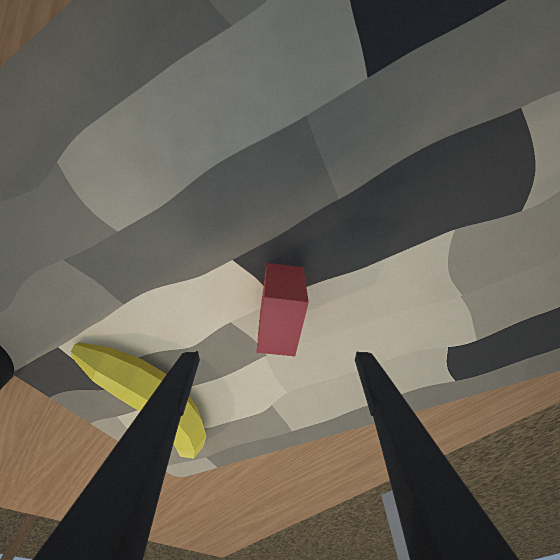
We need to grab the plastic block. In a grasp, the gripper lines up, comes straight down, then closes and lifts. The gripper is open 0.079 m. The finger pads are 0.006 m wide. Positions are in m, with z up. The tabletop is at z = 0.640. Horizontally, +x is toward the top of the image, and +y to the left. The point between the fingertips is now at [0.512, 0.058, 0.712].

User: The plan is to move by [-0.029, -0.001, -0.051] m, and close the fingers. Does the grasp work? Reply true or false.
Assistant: true
